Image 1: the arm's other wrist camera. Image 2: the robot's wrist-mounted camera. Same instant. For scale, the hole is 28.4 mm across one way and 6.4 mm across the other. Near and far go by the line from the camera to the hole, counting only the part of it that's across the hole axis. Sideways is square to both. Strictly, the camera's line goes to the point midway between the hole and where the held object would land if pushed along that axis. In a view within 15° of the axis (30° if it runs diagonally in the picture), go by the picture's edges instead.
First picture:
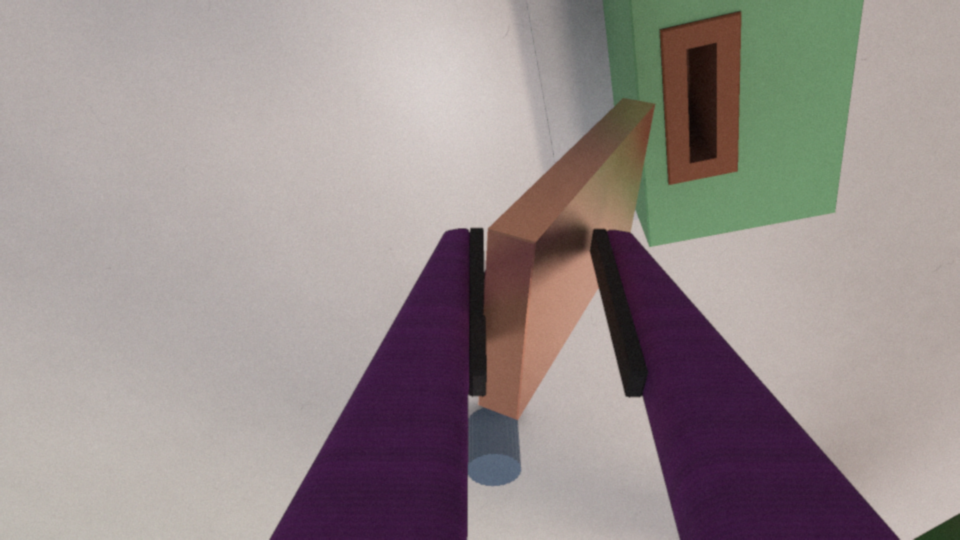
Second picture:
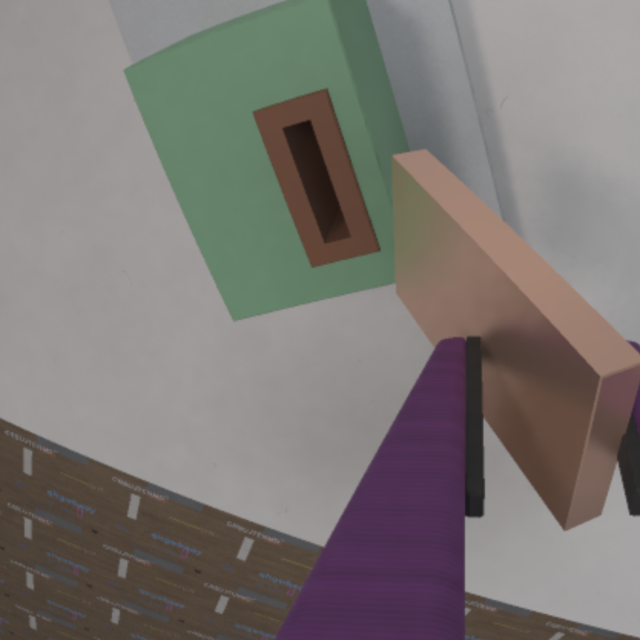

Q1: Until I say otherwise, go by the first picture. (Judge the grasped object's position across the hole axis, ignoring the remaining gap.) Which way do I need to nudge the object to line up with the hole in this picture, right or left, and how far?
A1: Right, 19.2 mm
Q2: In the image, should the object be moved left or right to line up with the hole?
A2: Right
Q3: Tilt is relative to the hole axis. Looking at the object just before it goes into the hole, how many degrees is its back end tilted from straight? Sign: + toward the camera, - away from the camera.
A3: +21°
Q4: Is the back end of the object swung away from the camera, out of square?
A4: No
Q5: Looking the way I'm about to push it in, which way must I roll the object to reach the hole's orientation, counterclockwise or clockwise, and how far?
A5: Counterclockwise, 14°.
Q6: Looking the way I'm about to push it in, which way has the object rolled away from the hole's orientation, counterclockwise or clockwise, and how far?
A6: Clockwise, 14°.
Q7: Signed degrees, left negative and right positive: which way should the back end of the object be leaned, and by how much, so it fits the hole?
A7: +18°
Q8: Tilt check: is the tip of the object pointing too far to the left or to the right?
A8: right
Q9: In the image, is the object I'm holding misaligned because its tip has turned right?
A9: Yes
